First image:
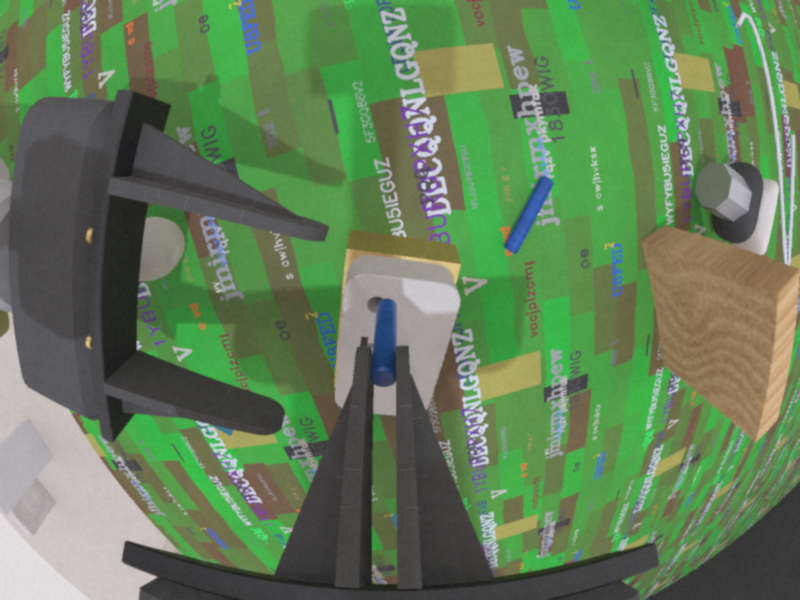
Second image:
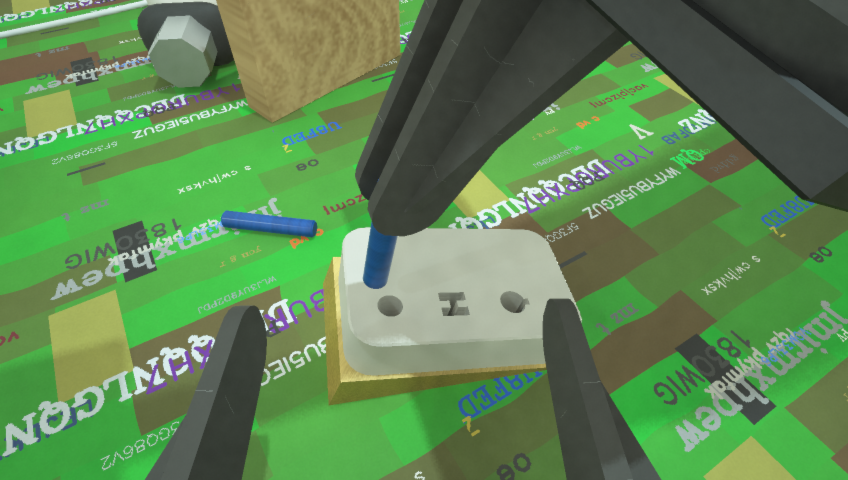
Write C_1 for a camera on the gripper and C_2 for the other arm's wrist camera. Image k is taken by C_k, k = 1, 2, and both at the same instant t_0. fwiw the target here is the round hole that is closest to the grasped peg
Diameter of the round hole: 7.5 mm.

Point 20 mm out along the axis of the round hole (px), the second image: [401, 262]
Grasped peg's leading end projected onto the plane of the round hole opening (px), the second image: [371, 297]
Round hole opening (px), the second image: [390, 305]
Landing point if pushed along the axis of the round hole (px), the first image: [386, 294]

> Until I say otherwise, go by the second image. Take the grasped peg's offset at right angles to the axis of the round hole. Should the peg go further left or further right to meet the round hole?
right
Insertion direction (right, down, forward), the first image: [-0.05, -0.51, 0.86]
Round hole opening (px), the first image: [376, 305]
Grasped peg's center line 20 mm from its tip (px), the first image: [385, 339]
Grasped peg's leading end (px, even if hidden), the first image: [387, 306]
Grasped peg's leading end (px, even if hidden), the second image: [374, 279]

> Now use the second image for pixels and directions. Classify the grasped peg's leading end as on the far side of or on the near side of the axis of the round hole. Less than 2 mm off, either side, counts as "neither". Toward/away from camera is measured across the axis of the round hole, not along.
neither

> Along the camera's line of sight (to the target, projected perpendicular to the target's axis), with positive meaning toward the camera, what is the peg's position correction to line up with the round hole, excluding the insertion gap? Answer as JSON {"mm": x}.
{"mm": 1.3}

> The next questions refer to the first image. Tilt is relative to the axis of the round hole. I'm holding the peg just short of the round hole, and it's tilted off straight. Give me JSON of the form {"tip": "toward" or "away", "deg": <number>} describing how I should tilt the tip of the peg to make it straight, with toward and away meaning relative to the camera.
{"tip": "toward", "deg": 2}

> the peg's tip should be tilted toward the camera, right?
yes
